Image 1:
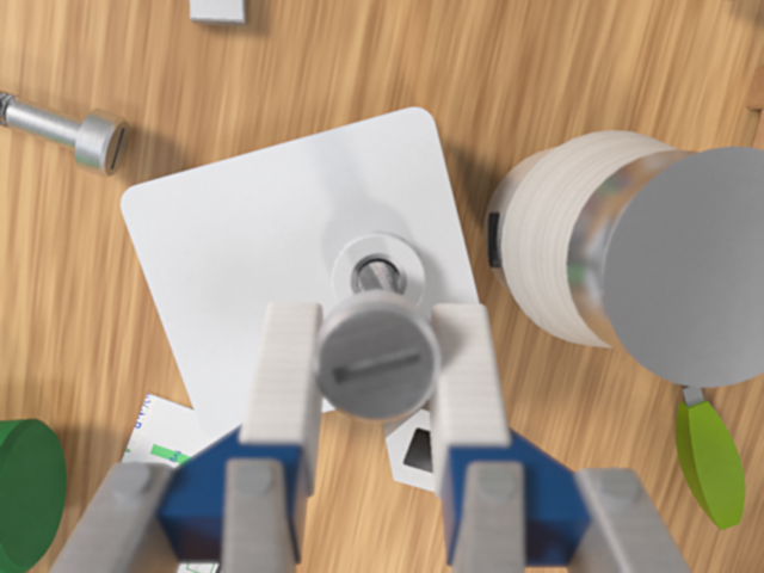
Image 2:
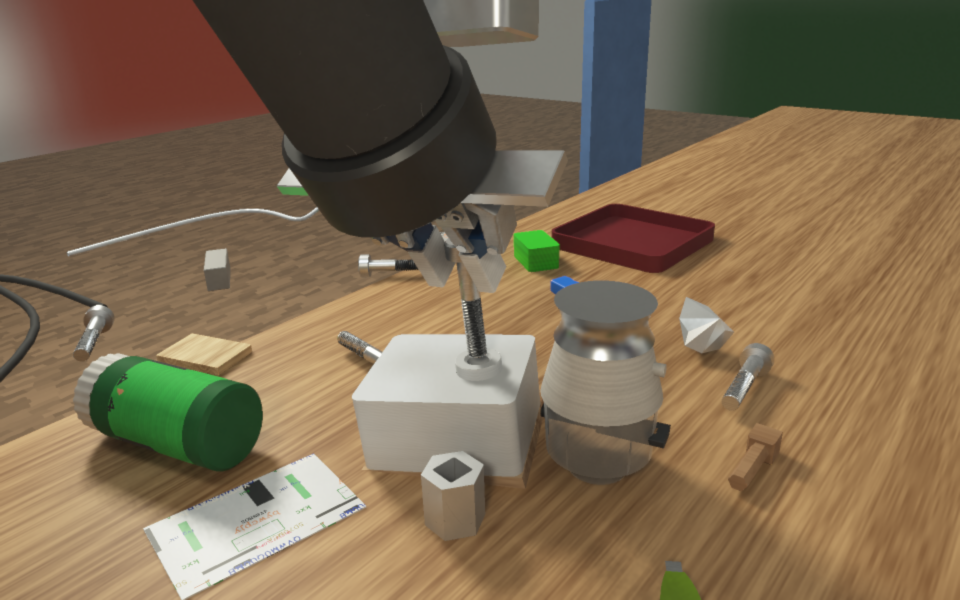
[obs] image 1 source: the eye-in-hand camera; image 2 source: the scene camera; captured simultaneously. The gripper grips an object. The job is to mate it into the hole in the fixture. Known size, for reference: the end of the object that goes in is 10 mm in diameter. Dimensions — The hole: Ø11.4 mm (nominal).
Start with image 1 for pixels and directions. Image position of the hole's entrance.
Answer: [378, 281]
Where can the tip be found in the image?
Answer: [377, 281]
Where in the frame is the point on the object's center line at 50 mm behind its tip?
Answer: [376, 343]
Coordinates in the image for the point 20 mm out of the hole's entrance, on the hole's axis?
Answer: [378, 300]
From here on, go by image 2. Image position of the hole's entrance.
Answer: [477, 358]
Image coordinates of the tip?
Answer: [477, 353]
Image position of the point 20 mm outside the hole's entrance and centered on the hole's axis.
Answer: [473, 322]
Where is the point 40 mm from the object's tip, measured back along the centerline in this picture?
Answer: [468, 280]
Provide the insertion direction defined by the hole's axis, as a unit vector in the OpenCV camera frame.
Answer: [0.11, 0.91, 0.39]
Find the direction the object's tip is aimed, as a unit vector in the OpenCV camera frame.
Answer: [0.11, 0.91, 0.39]
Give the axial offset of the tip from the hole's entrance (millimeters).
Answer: 2.2 mm
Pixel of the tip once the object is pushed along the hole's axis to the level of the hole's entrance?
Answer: [478, 357]
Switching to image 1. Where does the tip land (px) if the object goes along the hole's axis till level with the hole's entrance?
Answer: [377, 279]
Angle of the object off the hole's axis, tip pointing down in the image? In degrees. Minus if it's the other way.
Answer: 0
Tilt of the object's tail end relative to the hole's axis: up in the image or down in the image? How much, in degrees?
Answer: 0°
